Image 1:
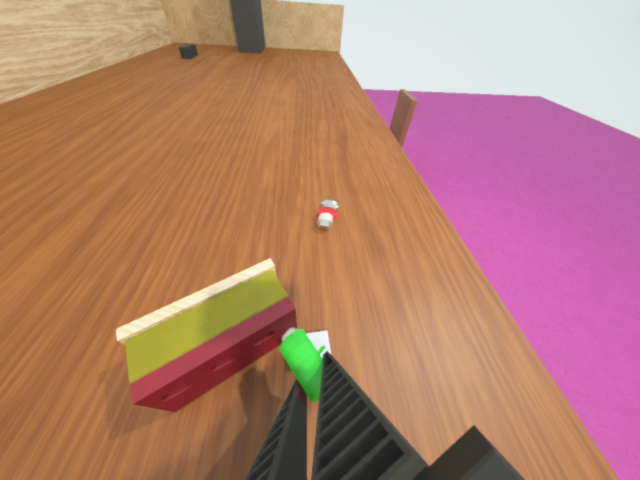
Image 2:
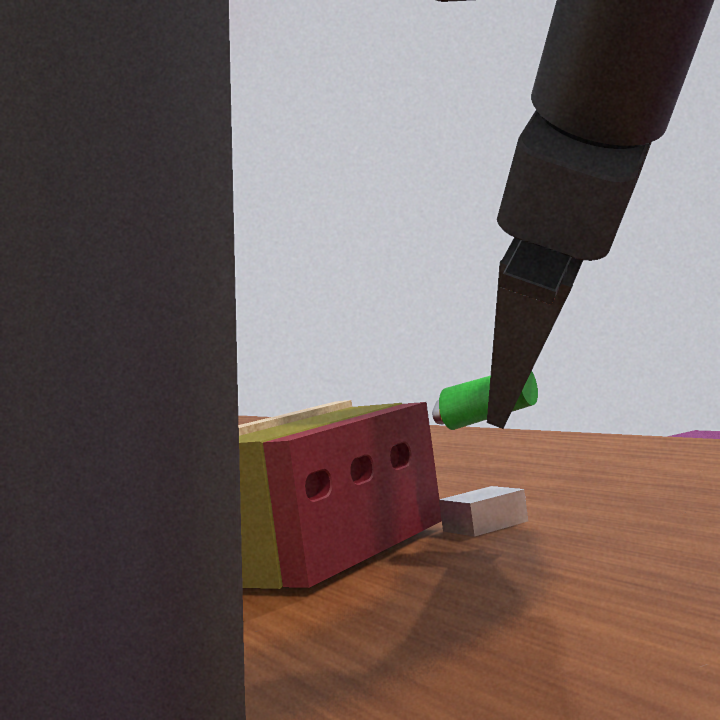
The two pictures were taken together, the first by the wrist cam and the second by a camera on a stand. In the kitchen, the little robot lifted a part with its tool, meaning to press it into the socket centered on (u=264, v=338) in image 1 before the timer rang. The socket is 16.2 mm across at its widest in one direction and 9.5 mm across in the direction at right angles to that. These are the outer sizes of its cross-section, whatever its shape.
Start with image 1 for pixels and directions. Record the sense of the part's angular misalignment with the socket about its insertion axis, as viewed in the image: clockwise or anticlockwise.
anticlockwise

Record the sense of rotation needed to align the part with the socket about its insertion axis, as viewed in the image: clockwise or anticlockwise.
clockwise

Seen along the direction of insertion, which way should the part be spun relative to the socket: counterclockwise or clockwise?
It should be spun clockwise.

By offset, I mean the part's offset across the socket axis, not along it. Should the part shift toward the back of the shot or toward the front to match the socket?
Toward the back

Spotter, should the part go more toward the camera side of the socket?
No

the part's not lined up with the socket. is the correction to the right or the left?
to the left

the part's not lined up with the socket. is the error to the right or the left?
to the right

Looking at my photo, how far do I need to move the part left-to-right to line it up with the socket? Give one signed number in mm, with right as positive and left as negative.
-15.5 mm

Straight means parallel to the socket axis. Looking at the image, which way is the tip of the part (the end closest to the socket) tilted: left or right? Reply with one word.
left

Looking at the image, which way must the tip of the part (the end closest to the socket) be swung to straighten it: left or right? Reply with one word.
right

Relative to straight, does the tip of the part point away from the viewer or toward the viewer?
away
